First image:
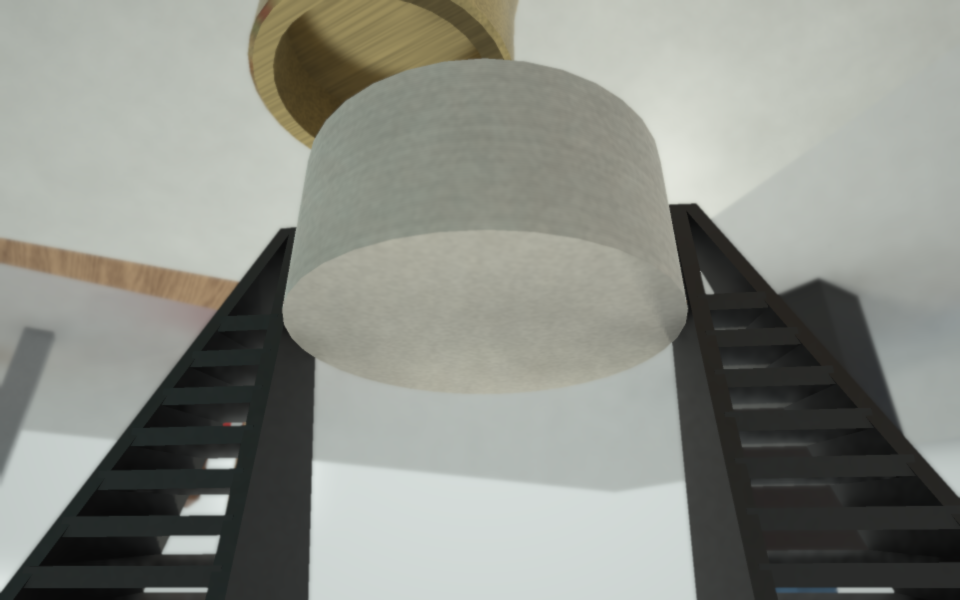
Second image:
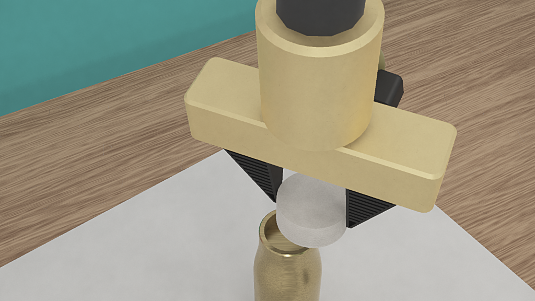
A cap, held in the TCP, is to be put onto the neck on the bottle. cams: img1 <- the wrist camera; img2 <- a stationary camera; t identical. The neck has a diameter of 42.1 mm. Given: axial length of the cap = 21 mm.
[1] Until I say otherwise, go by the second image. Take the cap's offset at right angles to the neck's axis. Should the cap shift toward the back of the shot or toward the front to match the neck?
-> Toward the back
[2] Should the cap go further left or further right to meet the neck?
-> left
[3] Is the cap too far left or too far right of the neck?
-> right
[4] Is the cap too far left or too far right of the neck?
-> right
